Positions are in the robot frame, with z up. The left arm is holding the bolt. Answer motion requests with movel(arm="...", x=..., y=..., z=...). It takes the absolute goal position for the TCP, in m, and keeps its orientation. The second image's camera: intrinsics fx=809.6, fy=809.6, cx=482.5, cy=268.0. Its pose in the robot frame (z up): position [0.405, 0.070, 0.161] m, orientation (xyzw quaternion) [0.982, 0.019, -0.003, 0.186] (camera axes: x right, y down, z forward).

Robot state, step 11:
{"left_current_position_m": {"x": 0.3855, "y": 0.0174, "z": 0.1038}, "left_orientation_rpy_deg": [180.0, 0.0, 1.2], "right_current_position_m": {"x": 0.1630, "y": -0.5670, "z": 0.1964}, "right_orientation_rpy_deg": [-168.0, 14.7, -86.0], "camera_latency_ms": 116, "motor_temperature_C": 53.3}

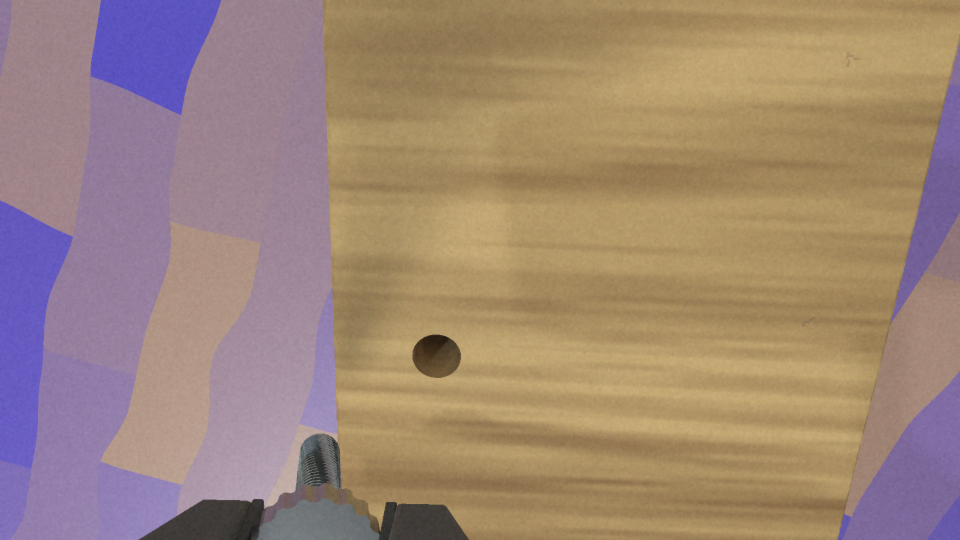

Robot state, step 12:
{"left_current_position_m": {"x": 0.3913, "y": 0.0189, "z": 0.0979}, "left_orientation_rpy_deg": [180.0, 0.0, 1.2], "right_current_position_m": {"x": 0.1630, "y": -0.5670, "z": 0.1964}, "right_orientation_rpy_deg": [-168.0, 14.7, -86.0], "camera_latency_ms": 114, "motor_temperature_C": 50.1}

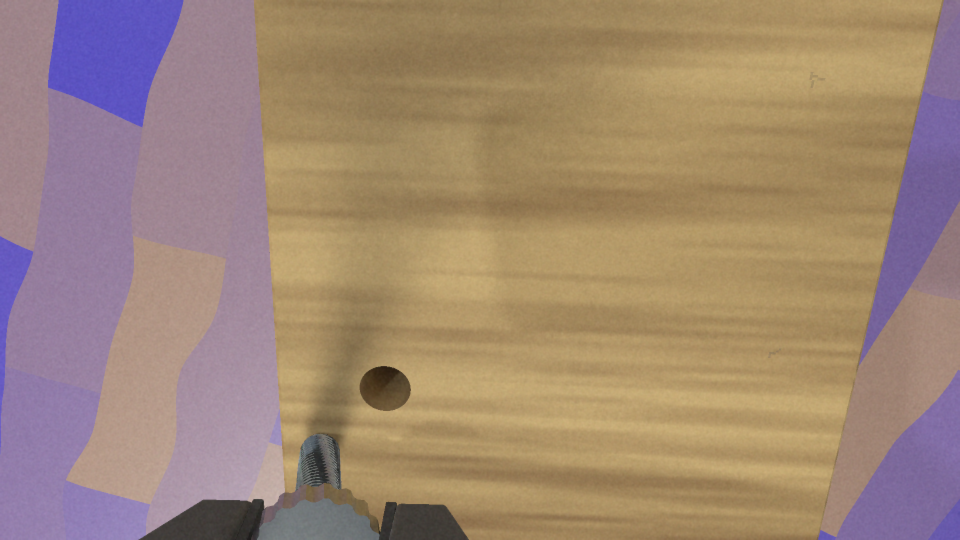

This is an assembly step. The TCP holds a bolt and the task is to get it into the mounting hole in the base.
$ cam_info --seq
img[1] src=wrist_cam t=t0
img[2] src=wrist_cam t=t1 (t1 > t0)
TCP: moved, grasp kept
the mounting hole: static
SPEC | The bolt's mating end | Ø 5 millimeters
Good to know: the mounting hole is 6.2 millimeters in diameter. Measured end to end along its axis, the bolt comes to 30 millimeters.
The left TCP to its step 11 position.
movel(arm="left", x=0.3855, y=0.0174, z=0.1038)
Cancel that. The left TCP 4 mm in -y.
movel(arm="left", x=0.3913, y=0.0149, z=0.0979)
